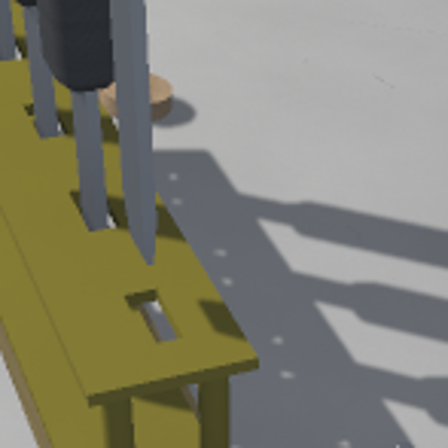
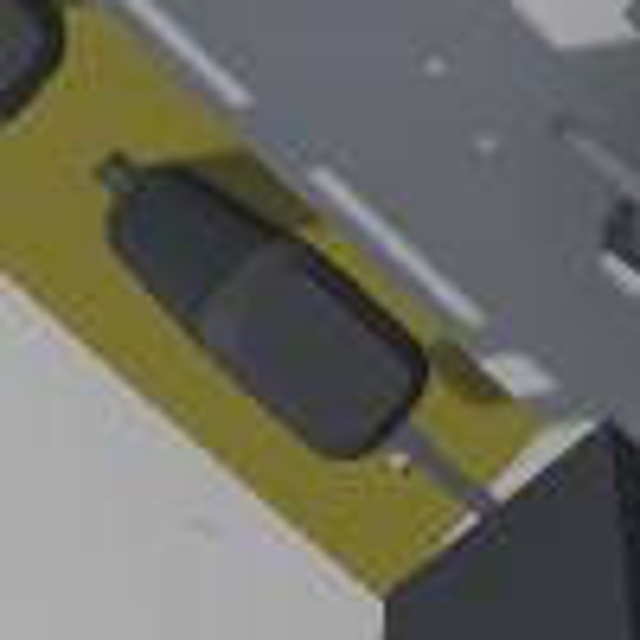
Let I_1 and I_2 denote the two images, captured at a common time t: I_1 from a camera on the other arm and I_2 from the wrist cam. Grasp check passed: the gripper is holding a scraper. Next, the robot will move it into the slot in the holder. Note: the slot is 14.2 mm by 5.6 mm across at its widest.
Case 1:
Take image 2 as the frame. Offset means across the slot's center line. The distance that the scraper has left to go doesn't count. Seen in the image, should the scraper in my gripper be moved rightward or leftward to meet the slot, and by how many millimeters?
Rightward, 3.0 mm

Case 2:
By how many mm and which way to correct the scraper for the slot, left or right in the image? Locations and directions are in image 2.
3.0 mm right

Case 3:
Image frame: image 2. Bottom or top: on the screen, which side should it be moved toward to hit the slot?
bottom

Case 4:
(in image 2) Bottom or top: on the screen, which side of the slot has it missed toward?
top
